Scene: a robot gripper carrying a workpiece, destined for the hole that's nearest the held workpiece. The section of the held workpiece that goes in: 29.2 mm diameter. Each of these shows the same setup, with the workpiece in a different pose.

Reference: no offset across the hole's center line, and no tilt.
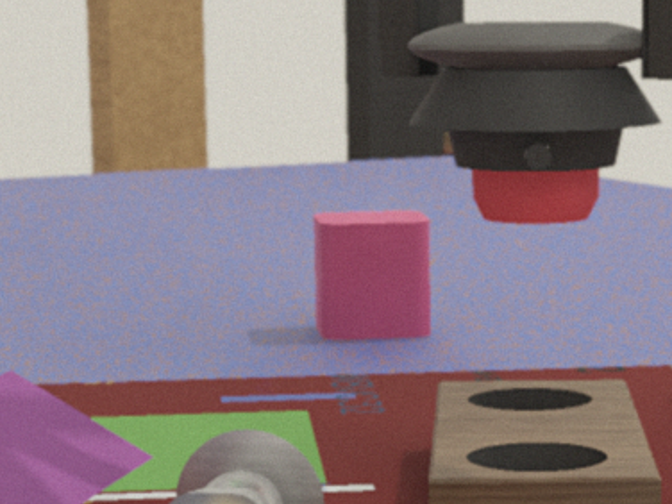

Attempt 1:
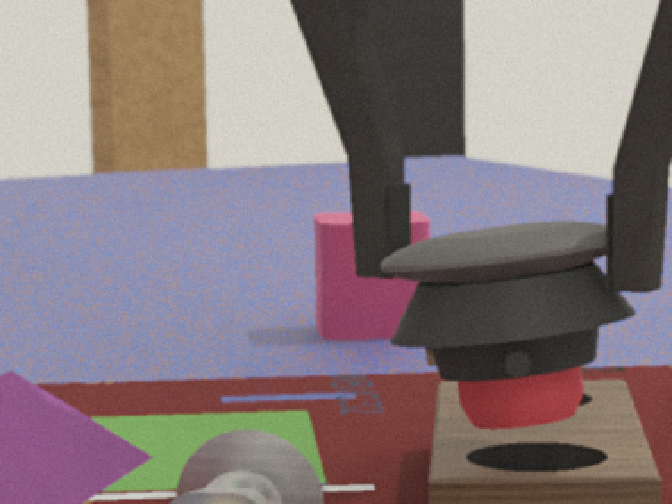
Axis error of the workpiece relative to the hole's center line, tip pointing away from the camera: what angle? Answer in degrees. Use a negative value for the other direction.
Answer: -3

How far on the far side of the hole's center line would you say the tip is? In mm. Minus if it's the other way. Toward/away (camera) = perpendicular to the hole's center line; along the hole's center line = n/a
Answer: +1

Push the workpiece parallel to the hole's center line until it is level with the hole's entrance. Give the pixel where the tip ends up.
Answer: (524, 455)
